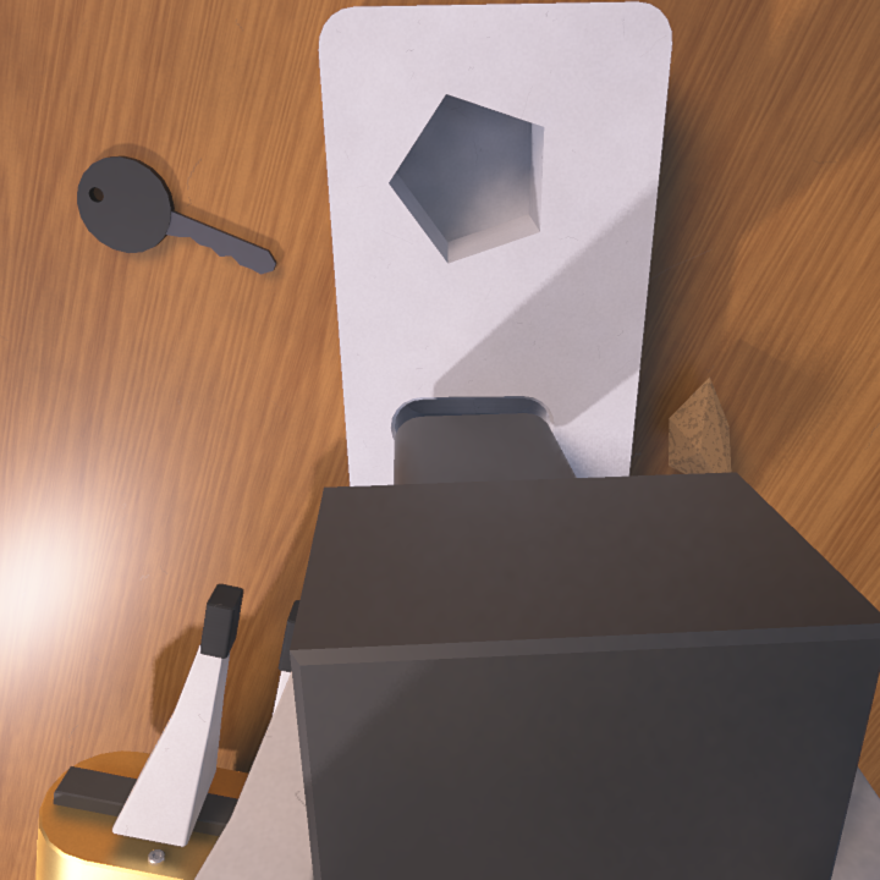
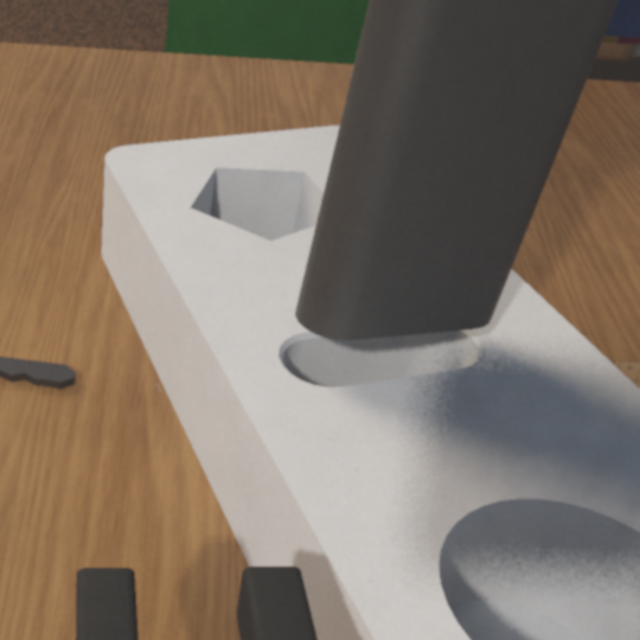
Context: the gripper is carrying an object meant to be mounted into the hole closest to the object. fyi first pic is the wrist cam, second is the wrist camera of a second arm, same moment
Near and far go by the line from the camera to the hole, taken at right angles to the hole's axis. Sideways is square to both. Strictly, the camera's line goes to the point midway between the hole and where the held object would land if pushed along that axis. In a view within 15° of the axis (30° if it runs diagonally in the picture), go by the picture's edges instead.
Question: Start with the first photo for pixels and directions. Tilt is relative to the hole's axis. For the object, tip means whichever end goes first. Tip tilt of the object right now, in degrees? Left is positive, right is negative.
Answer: +4°

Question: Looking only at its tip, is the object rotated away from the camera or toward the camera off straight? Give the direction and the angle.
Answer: Away from the camera, 3°

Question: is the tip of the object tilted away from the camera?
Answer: yes
